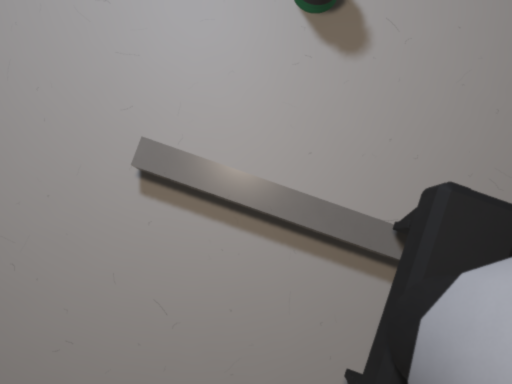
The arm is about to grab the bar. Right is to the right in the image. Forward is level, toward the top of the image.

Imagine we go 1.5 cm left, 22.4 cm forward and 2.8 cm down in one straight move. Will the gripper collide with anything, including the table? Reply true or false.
true
